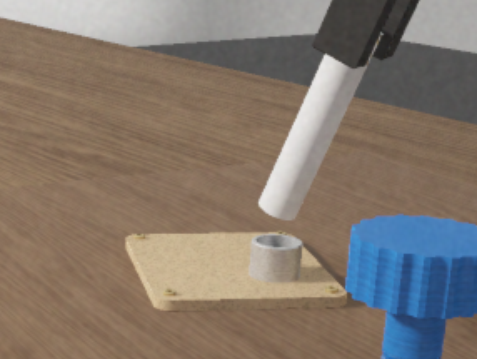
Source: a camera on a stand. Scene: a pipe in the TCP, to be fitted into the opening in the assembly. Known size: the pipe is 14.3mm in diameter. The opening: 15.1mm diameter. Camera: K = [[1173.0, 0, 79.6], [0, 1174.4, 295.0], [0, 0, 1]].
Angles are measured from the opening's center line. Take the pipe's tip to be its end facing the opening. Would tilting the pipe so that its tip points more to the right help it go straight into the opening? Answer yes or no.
yes
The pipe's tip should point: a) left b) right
b
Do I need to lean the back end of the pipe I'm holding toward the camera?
No.
